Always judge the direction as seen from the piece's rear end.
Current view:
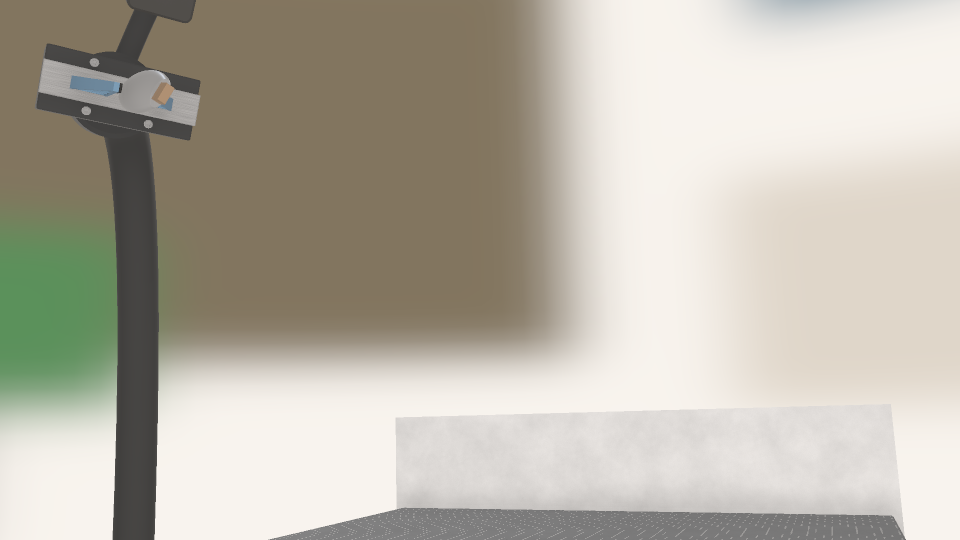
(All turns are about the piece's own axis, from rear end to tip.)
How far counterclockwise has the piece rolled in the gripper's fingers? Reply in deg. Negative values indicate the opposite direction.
20.9
